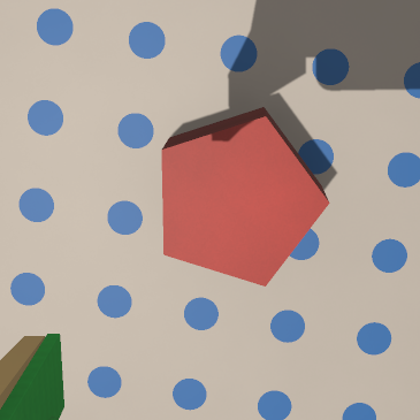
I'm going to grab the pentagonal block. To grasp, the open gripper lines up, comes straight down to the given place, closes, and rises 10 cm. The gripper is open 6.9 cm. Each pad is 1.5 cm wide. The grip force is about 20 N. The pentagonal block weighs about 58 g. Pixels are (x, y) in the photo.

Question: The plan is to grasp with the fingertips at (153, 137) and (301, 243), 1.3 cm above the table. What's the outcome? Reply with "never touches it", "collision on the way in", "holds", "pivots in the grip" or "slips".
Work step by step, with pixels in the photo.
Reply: Way in: clear.
The fingers overlap it by 1.1 cm from their tips.
Width at the pads: 5.9 cm
Once gripped, the pads press on it head-on.
Weight: about 58 g
Center of mass: (237, 194), 0.3 cm horizontally from the middle of where it's gripped
The pads can hold that.
Answer: holds
